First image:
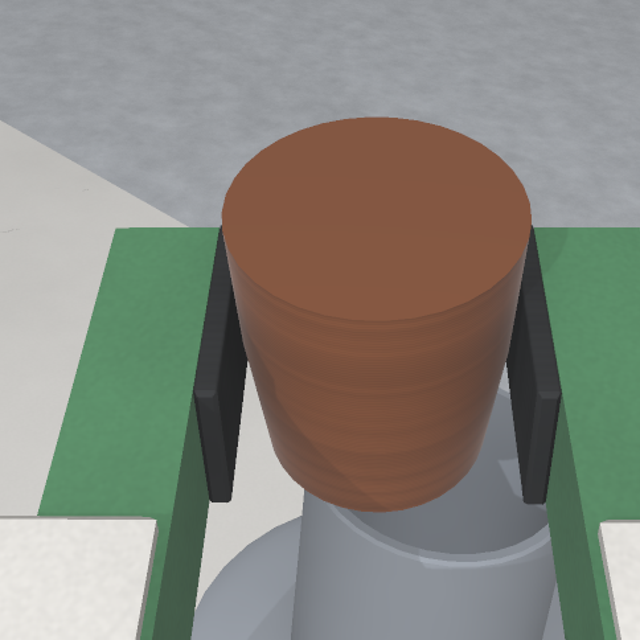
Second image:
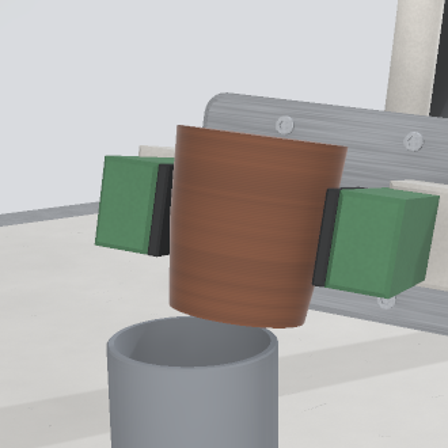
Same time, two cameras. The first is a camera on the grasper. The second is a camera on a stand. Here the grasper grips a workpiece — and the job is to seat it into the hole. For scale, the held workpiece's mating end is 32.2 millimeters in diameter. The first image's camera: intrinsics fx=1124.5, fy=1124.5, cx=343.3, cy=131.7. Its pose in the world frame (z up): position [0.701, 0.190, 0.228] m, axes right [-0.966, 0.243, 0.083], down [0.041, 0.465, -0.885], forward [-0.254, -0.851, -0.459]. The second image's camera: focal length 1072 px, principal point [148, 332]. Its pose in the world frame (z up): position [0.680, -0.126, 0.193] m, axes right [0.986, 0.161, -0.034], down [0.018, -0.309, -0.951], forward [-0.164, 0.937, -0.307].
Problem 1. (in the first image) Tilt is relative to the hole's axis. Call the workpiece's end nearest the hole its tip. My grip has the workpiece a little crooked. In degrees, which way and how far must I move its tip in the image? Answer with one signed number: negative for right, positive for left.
4.3°
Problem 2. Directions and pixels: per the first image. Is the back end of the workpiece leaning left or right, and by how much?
Left, 4.3°
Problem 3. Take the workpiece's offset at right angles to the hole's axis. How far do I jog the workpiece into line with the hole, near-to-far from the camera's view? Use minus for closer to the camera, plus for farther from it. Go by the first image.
+2 mm
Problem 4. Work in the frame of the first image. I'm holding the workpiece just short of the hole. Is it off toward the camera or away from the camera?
It's off toward the camera.
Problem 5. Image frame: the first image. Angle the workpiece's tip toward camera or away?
toward
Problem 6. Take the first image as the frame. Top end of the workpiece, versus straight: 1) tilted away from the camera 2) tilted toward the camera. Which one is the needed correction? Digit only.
1
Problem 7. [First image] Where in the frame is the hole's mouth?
[442, 456]
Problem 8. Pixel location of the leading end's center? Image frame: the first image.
[376, 418]
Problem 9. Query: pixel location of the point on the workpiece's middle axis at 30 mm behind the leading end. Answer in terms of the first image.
[376, 248]
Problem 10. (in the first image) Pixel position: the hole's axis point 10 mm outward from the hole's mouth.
[452, 398]
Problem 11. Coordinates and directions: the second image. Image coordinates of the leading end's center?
[236, 312]
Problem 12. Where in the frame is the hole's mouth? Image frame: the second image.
[192, 340]
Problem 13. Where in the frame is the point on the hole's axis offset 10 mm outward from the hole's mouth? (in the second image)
[190, 294]
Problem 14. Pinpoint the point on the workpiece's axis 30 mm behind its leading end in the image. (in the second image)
[257, 166]
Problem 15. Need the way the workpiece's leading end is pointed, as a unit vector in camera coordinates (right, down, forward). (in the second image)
[-0.13, 0.97, 0.20]
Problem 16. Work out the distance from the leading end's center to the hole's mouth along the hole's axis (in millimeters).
7 mm
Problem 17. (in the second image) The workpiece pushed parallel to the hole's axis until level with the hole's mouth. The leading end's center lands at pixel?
[236, 343]
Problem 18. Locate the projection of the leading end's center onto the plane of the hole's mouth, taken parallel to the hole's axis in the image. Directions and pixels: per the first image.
[371, 457]
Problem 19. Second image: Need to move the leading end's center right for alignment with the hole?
No
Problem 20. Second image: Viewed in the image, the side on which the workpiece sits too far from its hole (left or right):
Right
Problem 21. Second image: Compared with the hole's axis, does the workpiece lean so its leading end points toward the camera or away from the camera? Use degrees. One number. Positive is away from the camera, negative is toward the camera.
-6.9
